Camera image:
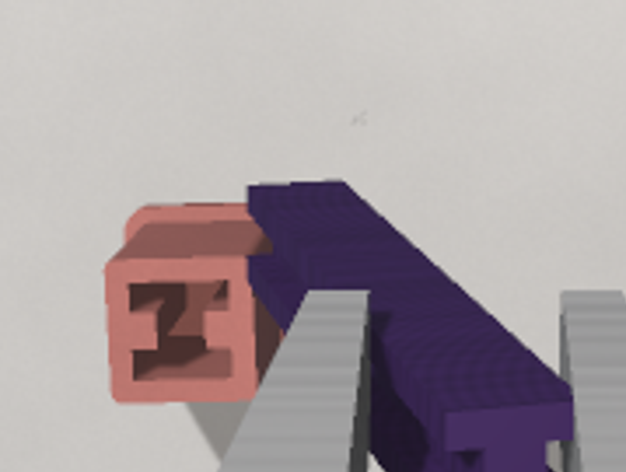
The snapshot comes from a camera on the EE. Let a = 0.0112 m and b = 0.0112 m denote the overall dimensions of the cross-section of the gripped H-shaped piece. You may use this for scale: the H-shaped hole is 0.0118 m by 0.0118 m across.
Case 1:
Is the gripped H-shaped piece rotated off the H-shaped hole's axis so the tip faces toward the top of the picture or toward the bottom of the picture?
up
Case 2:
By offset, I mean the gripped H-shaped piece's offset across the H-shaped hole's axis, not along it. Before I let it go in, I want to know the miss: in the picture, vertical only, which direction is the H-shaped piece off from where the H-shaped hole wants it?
Up
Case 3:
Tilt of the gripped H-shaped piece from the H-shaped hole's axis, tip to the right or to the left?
left
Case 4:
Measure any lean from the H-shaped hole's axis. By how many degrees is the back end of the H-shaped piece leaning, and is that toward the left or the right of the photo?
19°, toward the right.
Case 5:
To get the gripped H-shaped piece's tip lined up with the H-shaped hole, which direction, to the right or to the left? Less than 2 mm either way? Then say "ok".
left
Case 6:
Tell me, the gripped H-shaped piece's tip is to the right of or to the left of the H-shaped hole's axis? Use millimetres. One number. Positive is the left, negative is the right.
-14
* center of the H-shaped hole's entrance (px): (180, 330)
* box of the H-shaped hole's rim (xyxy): [128, 280, 232, 380]
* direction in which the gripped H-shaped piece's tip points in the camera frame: [-0.29, -0.15, 0.94]
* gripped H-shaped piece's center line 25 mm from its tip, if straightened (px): (265, 281)
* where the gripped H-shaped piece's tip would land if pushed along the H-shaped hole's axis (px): (299, 222)
